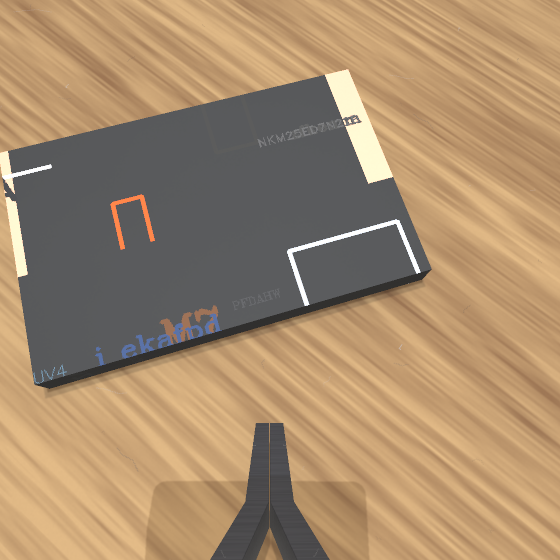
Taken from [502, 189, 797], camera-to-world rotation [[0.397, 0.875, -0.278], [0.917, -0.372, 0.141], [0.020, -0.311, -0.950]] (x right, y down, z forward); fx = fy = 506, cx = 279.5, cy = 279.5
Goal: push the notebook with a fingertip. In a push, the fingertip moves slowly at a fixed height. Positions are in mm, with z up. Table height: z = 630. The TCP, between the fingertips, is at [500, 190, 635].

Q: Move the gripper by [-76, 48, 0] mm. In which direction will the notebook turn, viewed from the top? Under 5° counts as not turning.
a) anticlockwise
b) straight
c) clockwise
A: a
